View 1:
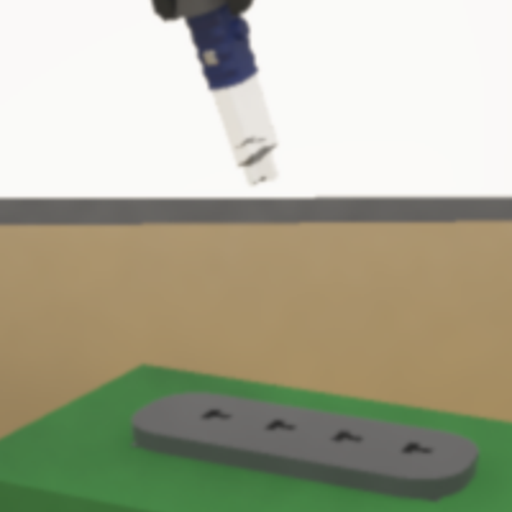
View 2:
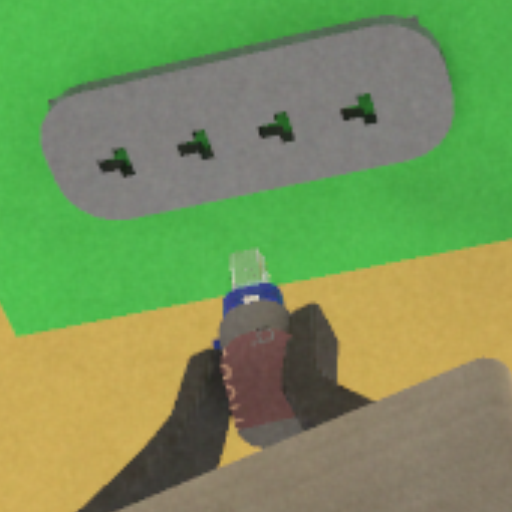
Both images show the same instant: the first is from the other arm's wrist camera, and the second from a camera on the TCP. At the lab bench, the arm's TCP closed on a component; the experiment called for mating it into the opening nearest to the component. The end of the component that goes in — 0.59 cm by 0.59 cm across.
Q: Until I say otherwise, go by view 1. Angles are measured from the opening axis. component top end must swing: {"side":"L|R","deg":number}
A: {"side":"R","deg":17.3}
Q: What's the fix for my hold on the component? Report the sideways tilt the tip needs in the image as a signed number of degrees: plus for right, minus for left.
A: -17.3°
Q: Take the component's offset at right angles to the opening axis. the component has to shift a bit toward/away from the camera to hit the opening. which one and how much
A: away, 2.1 mm
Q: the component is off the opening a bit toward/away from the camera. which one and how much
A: toward, 2.1 mm
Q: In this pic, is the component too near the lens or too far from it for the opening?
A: Too near
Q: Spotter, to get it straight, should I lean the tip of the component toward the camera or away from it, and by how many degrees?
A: Toward the camera, 6.3°
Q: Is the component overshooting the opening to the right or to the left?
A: left
